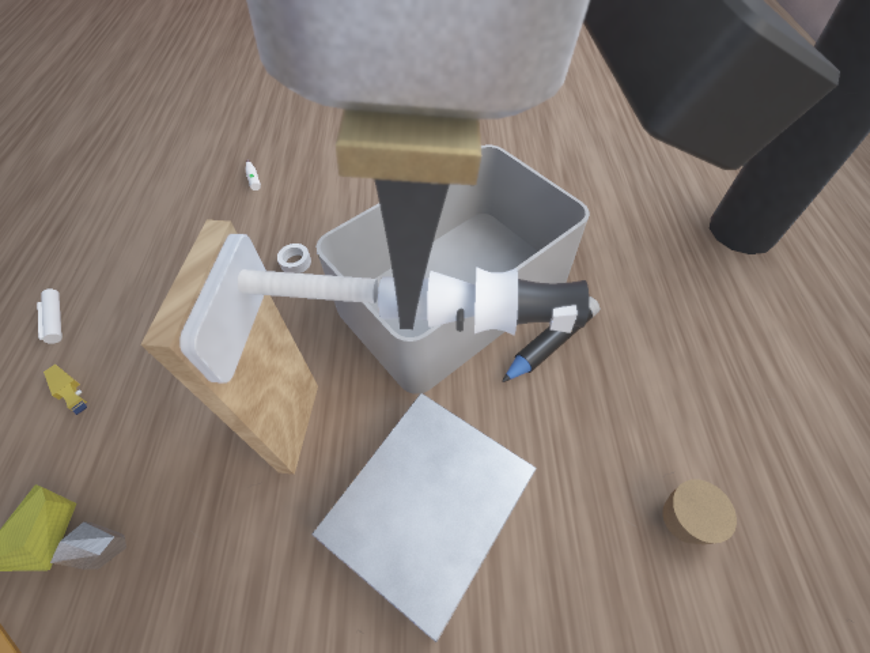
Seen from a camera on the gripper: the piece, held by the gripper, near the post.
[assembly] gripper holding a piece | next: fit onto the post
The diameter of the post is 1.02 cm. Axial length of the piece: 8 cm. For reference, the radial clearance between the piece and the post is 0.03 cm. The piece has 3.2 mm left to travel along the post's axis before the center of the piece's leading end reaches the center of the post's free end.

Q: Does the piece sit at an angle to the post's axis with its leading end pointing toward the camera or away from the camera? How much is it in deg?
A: away, 1 degree
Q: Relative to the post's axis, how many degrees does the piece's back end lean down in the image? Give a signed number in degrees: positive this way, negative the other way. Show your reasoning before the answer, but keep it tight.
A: Leading end at (382, 297)
50 mm back along its center line: (505, 301)
If it were straight, that would be at (504, 306)
The difference has a component of 5.4 px up in the image
At about 2.5 px/mm, that's 5.4 / 2.5 = 2.2 mm
Its back end leans asin(2.2 / 50) = 3° that way, so its leading end points down in the image
Final answer: -3
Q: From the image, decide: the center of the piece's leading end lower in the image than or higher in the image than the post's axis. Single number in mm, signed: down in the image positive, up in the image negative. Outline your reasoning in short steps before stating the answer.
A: Leading end at (382, 297), post at (375, 291)
Gap along the axis ≈ 3.2 mm
Pushed straight on, it lands at (374, 297)
Its miss has a component of 6.1 px down in the image
Scale that way ≈ 2.42 px/mm
Offset = 6.1 / 2.42 = 2.5 mm
Final answer: +2.5
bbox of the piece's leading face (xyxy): [377, 277, 386, 318]
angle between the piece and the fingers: 83 degrees
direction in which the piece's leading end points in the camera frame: [-0.99, -0.03, 0.10]
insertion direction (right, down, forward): [-0.99, -0.08, 0.08]
